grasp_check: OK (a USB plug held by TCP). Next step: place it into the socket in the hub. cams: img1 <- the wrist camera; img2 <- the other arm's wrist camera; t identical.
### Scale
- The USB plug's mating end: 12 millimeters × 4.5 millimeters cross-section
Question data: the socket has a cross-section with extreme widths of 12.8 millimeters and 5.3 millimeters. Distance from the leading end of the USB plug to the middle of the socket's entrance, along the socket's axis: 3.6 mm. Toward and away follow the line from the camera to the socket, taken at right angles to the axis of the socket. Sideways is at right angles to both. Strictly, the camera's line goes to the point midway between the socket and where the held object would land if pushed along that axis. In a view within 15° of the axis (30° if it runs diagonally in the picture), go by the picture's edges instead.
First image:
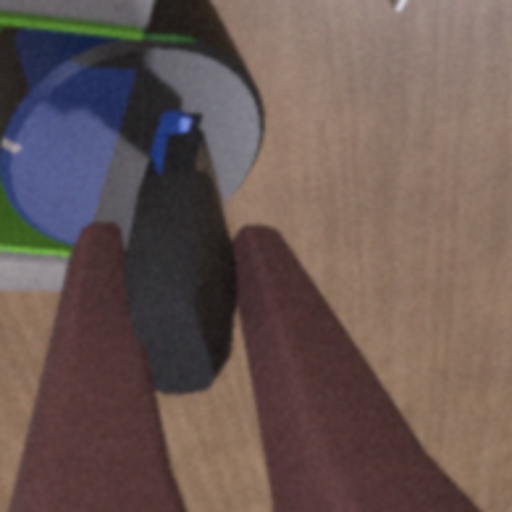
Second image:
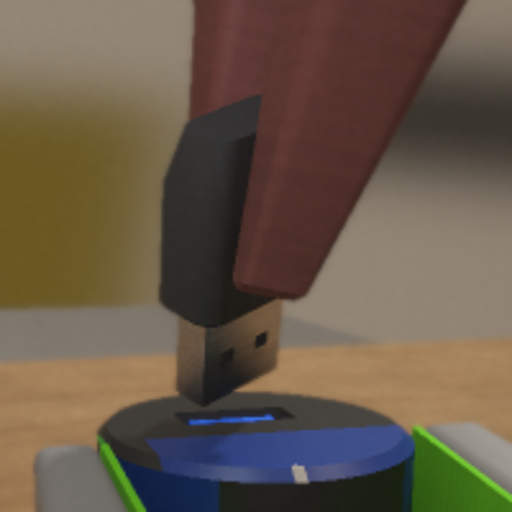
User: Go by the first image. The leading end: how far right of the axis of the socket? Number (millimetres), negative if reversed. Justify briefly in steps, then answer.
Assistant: Leading end at [197, 172], socket at [170, 153]
Gap along the axis ≈ 3.6 mm
Pushed straight in, it lands at [189, 153]
Its miss has a component of 17.0 px right
Scale that way ≈ 8.16 px/mm
Offset = 17.0 / 8.16 = 2.1 mm
=> 2.1
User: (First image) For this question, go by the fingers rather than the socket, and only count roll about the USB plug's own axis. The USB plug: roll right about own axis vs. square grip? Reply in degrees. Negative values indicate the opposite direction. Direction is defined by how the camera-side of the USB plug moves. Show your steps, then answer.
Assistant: Across its leading end, its midline runs from [179, 175] to [215, 169]
Square in the fingers, that would run from [179, 167] to [215, 177]
So it's rolled about 29° left
=> -29
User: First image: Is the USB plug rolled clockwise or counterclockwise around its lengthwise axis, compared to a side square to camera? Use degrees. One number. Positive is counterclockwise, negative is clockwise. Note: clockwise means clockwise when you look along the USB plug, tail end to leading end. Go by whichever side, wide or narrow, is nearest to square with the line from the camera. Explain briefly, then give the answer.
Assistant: Across its leading end, its midline runs from [179, 175] to [215, 169]
Square to the camera, that would run from [178, 170] to [215, 174]
So it's rolled about 20° counterclockwise
=> 20
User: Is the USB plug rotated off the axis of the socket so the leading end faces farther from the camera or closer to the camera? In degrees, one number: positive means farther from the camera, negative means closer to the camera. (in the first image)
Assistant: 15
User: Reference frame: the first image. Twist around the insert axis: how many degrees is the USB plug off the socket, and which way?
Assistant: 29°, counterclockwise
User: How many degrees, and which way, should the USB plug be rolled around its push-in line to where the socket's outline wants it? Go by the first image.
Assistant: 29° clockwise.
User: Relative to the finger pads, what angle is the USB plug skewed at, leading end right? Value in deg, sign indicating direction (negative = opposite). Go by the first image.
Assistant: 22
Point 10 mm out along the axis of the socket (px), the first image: [193, 208]
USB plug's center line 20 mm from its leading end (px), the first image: [183, 273]
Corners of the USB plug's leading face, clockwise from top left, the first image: [166, 133], [202, 126], [226, 210], [191, 216]
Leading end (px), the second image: [226, 380]
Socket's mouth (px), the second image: [233, 415]
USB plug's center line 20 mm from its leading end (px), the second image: [237, 228]
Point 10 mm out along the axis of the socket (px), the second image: [234, 330]
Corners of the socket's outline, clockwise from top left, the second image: [172, 412], [280, 406], [297, 418], [184, 424]
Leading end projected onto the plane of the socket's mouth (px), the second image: [226, 410]
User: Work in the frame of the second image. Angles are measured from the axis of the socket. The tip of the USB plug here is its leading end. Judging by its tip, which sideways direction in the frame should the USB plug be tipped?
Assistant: Right
